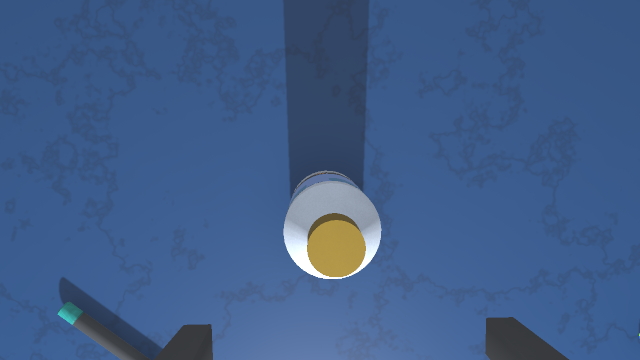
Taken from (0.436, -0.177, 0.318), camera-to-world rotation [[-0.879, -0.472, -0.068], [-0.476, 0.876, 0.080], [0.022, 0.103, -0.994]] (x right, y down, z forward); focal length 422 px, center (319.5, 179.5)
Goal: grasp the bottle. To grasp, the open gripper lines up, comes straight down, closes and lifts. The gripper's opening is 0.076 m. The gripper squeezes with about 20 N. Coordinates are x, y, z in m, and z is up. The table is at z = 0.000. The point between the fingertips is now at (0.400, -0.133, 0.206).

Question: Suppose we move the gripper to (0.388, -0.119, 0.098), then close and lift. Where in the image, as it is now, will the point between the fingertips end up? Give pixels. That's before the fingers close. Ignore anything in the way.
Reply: (338, 275)

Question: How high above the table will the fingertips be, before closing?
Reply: 0.098 m

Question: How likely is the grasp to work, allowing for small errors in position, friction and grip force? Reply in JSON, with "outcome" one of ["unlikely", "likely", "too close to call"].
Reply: {"outcome": "unlikely"}

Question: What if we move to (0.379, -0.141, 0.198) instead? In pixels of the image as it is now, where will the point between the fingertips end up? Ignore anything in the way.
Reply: (423, 334)

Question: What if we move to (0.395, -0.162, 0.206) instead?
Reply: (417, 259)
